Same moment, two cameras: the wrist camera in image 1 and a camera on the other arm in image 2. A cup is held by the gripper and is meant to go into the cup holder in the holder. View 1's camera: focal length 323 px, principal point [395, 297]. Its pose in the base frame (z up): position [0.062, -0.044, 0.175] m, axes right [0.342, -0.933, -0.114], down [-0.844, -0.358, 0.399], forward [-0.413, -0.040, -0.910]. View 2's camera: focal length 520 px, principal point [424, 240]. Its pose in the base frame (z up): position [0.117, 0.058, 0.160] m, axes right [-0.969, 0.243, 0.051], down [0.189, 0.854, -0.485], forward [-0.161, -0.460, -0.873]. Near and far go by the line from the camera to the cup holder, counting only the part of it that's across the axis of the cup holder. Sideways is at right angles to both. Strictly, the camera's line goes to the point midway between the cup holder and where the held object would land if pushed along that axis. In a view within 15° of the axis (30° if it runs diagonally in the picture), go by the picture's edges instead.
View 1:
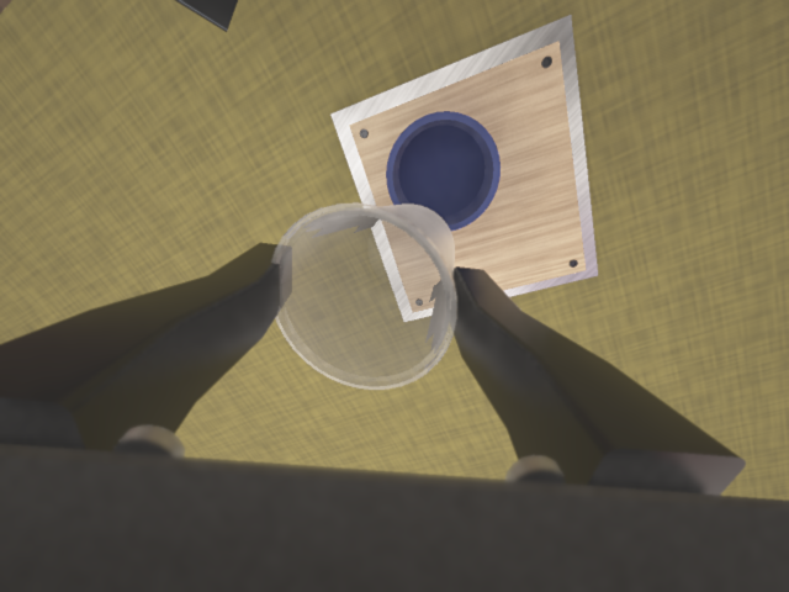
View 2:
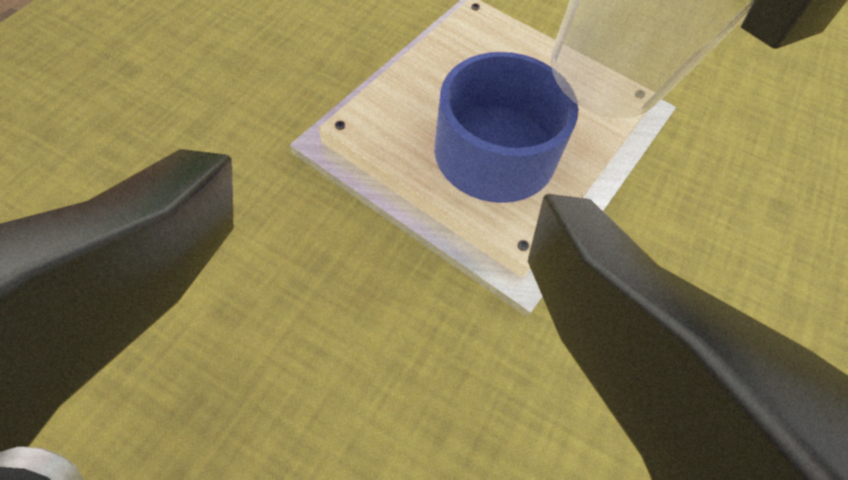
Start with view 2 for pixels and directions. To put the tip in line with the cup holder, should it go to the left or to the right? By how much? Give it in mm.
left, 25.4 mm
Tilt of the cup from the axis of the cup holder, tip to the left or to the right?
left
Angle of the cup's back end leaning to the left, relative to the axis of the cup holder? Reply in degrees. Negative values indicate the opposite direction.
-5.5
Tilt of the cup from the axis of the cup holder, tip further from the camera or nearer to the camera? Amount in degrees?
further, 6.4 deg
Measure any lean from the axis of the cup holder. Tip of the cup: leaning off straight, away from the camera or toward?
Away
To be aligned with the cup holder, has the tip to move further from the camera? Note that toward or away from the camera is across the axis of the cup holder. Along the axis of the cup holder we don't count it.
no
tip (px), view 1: [409, 251]
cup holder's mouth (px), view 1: [442, 176]
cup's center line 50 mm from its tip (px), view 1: [368, 293]
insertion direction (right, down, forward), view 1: [0.11, -0.40, 0.91]
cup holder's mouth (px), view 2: [509, 99]
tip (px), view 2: [608, 68]
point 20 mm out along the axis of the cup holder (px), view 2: [523, 48]
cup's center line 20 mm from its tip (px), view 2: [639, 19]
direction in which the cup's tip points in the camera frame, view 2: [-0.10, 0.36, 0.93]
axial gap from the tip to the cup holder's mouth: 8.7 mm
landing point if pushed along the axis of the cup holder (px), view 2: [598, 89]
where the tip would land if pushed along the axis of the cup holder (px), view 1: [410, 245]
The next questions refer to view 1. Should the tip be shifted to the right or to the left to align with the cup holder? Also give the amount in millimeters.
right, 11.7 mm
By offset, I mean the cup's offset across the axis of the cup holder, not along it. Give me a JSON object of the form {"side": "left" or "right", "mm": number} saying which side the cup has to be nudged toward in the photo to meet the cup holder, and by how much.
{"side": "right", "mm": 11.7}
